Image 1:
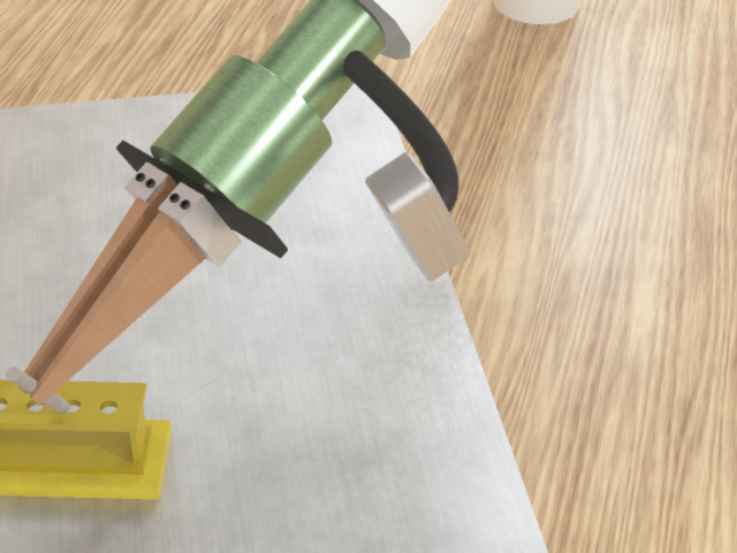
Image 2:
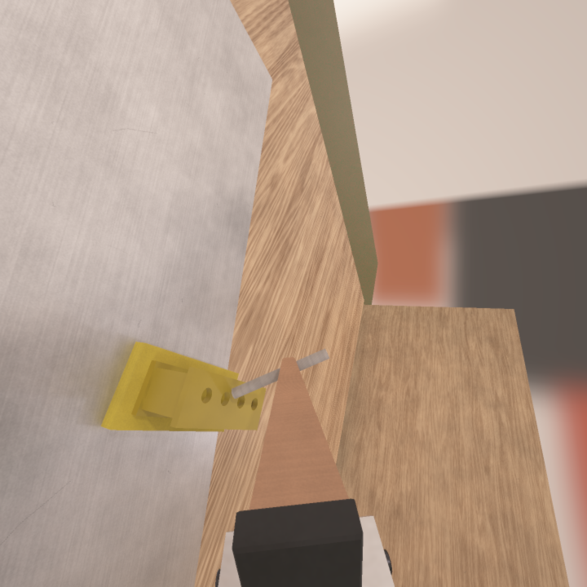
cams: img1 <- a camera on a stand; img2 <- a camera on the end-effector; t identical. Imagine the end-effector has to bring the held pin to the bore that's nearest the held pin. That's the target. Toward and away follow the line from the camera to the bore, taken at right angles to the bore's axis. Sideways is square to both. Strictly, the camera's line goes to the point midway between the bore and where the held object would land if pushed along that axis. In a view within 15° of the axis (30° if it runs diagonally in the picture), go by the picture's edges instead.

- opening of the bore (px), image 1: [71, 405]
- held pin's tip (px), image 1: [63, 407]
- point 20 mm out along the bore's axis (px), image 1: [66, 376]
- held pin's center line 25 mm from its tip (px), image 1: [44, 395]
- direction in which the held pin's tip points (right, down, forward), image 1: [0.13, 0.32, 0.94]
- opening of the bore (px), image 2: [225, 398]
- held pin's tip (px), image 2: [233, 393]
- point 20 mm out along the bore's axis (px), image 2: [252, 404]
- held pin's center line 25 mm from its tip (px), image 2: [269, 378]
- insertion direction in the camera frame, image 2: [-0.90, -0.01, 0.43]
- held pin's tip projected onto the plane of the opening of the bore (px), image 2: [230, 392]
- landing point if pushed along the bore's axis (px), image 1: [63, 411]

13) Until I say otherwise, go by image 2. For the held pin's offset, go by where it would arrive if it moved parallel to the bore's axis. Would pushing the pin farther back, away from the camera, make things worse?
Yes

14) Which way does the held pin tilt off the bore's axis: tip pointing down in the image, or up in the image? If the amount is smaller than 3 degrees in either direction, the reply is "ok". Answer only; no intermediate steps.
down

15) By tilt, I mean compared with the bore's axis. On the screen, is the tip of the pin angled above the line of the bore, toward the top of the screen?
No

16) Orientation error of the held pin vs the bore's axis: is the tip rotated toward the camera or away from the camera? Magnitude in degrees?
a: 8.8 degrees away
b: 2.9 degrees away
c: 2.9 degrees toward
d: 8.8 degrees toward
d

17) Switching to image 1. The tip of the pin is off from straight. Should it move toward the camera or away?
toward

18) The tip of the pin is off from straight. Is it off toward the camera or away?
away
